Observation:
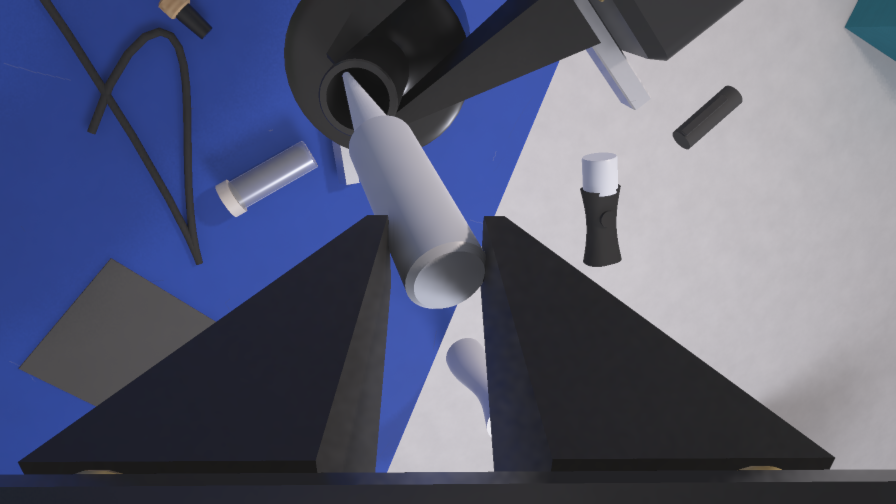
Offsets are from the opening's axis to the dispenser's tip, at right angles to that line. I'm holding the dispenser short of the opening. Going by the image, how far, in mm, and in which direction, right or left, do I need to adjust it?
0.9 mm, right
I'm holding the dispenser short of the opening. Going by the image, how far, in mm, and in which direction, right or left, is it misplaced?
0.9 mm, left
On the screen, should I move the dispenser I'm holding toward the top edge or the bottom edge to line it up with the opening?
bottom
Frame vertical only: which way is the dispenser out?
Toward the top
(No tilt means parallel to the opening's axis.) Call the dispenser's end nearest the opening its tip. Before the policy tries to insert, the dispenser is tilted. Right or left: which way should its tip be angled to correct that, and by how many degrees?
Right, 21 degrees
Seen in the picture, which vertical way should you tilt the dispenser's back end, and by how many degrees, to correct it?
Up, 11°
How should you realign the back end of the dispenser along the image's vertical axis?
Tilt it up
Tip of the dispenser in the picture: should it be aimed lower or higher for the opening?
lower
